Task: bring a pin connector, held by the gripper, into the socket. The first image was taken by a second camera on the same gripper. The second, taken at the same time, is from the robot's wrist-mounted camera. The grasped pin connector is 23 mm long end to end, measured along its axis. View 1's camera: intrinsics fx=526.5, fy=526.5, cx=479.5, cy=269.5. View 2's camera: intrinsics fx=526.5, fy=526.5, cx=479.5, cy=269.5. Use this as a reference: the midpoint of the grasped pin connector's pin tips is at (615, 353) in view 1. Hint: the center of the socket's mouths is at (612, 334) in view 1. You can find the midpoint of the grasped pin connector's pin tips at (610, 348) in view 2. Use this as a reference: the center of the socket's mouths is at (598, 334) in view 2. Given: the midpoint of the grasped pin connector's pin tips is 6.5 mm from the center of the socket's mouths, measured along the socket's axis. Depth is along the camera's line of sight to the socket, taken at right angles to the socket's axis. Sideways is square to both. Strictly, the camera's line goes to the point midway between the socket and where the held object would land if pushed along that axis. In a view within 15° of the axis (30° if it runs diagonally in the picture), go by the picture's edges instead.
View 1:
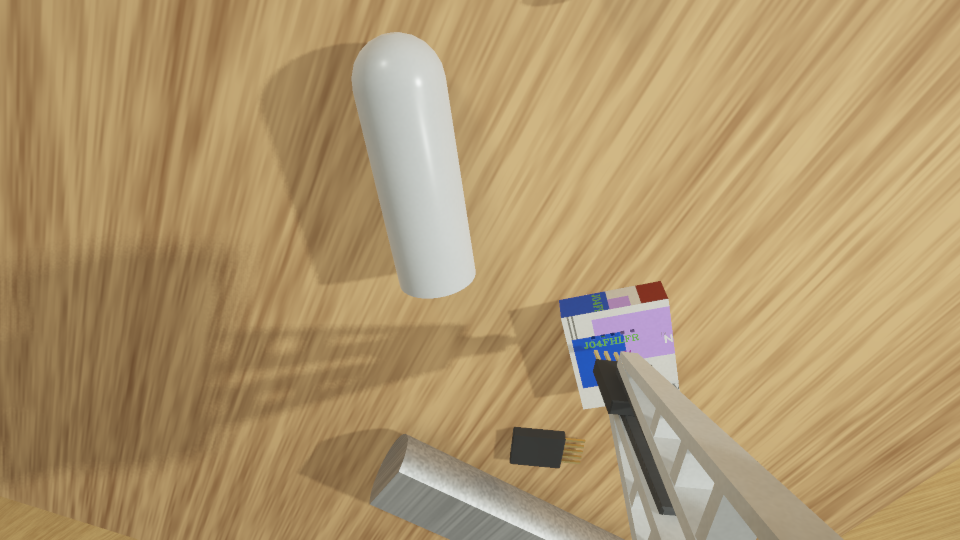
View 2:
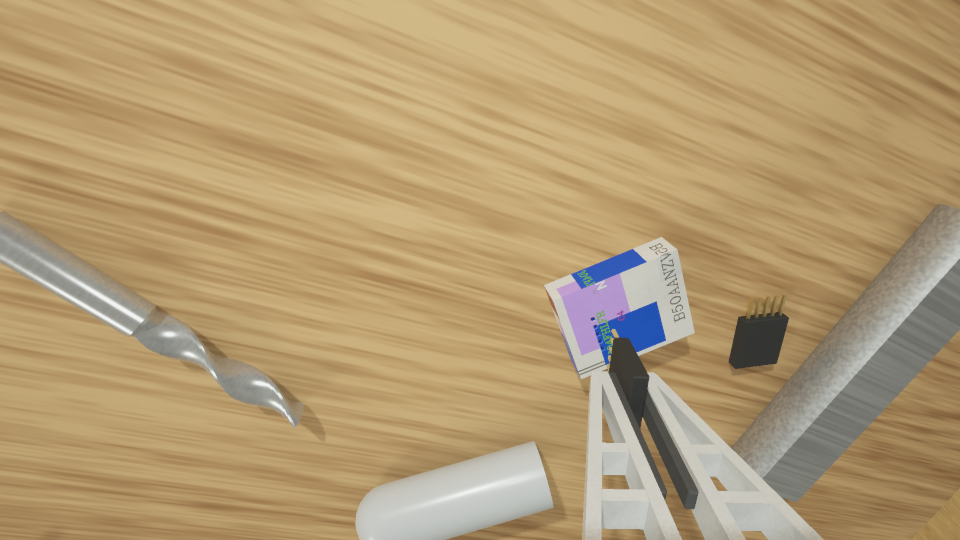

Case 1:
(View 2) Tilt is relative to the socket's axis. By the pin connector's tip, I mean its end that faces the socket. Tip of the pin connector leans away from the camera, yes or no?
Yes

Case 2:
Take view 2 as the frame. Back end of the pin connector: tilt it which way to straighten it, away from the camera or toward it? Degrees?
Away from the camera, 8°

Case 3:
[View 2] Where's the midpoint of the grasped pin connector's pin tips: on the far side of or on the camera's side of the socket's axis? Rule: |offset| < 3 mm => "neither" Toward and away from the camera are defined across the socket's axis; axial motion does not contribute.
neither

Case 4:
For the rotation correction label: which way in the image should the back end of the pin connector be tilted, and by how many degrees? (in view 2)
Right, 5°

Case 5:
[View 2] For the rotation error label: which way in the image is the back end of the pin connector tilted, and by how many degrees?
Left, 5°

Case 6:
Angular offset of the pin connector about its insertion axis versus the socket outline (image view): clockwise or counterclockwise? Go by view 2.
clockwise
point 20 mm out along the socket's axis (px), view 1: (625, 388)
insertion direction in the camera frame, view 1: [0.07, -0.51, 0.86]
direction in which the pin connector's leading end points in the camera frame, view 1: [-0.01, -0.38, 0.92]
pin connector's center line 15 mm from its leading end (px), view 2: (626, 382)
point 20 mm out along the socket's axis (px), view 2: (629, 381)
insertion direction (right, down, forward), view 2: [-0.16, -0.43, 0.89]
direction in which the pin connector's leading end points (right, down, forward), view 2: [-0.01, -0.38, 0.92]
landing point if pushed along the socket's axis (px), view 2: (601, 334)
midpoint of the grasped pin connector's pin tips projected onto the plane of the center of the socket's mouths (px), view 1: (611, 337)
